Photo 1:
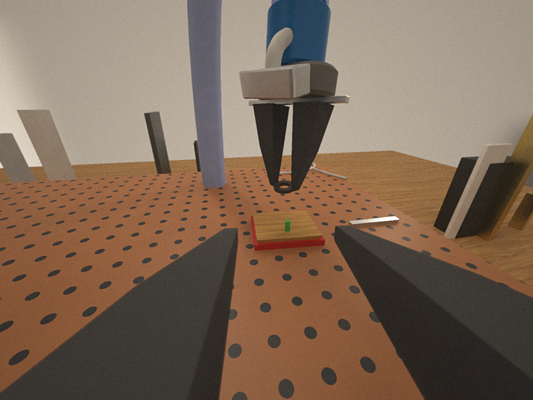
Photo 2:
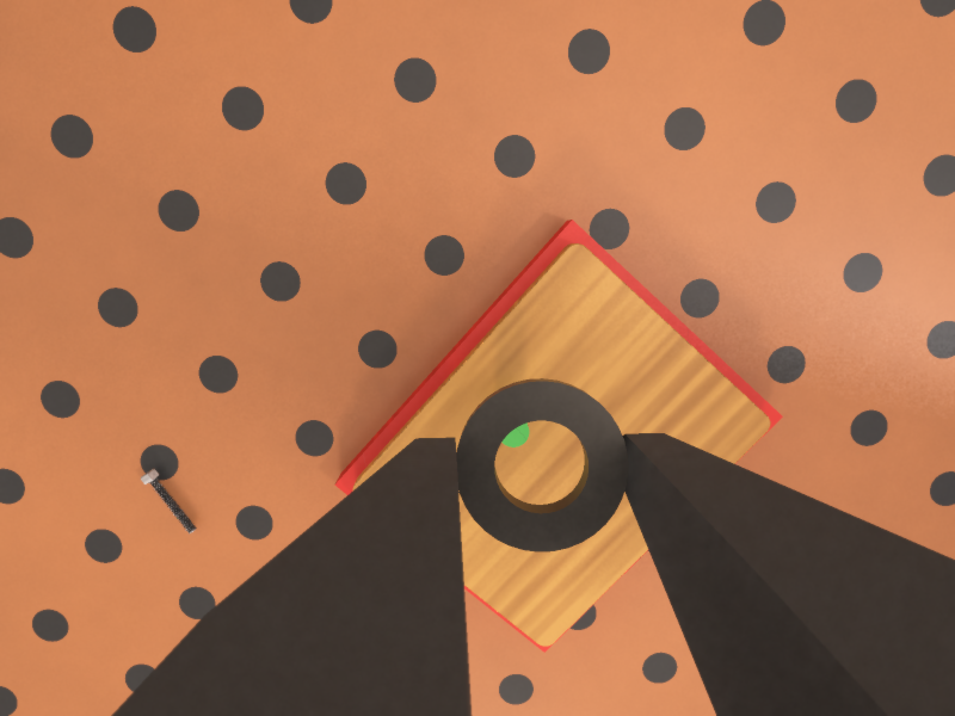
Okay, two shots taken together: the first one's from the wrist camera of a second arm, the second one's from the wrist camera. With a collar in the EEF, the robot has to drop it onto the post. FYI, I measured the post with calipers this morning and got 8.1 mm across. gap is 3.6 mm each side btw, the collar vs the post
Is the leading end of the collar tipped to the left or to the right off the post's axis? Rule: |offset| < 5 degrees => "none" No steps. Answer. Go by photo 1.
none
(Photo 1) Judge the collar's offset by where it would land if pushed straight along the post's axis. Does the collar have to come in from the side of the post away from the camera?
No
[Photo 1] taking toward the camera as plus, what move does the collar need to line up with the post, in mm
-10.3 mm
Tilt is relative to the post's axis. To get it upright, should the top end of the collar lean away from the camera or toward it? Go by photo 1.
away
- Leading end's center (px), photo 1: [284, 188]
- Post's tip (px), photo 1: [287, 220]
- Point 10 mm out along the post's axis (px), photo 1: [288, 214]
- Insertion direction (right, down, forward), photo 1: [-0.01, 0.90, 0.43]
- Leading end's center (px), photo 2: [539, 460]
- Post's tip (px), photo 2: [513, 432]
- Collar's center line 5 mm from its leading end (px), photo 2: [541, 467]
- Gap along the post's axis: 55.1 mm
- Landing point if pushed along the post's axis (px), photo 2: [515, 384]
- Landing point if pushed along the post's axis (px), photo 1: [282, 224]
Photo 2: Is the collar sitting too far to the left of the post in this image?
No
